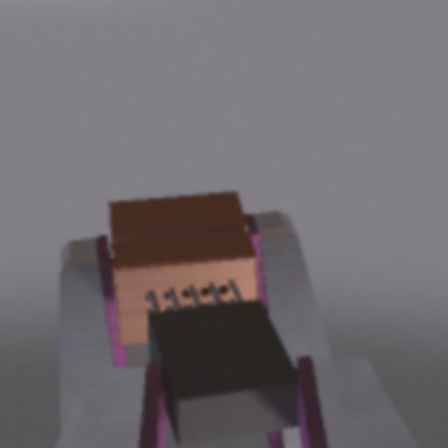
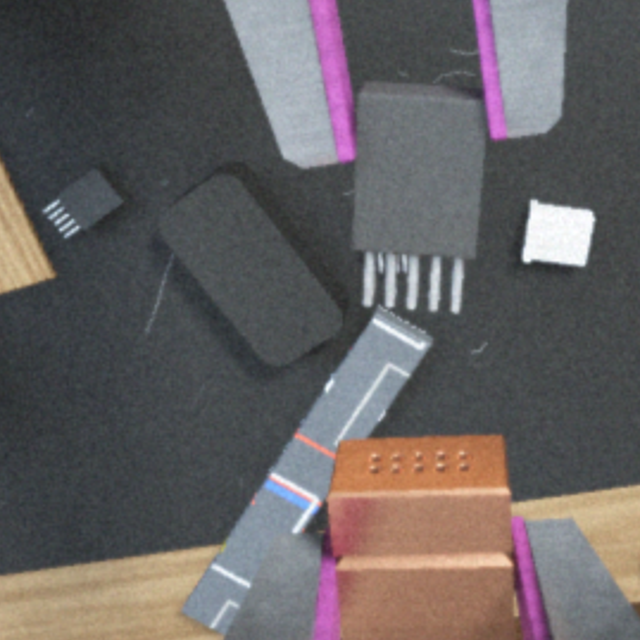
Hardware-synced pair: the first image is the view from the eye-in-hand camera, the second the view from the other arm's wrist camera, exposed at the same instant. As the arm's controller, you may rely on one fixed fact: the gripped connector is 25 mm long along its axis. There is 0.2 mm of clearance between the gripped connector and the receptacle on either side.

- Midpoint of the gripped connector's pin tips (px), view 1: [192, 297]
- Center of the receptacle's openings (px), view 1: [187, 301]
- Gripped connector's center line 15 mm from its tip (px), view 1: [218, 362]
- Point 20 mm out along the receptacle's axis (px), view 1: [201, 380]
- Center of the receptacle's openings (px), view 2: [419, 462]
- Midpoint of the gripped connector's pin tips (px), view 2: [411, 302]
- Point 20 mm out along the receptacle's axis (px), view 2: [408, 301]
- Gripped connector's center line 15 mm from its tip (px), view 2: [419, 180]
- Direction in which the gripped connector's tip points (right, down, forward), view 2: [-0.04, 0.91, 0.41]
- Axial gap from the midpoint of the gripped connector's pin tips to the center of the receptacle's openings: 15.8 mm
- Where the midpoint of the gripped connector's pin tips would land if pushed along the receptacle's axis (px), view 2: [419, 421]
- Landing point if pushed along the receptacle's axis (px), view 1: [181, 240]

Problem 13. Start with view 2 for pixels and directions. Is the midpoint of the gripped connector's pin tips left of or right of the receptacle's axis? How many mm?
0.3 mm right

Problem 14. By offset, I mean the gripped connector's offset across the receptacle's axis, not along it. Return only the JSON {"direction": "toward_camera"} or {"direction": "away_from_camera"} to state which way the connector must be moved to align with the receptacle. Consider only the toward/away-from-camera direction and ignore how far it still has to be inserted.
{"direction": "toward_camera"}

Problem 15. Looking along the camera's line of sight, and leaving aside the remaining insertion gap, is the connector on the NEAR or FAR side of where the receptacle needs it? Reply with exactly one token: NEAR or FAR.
FAR

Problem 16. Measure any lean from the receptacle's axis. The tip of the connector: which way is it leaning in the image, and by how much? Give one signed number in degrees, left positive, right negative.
6°

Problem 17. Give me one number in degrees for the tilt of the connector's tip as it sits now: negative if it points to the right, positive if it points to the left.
+6°

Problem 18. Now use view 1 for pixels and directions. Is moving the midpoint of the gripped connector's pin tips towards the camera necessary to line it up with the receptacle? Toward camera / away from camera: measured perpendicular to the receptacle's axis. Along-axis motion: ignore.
No

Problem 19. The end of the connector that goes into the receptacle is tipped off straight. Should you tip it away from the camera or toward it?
away
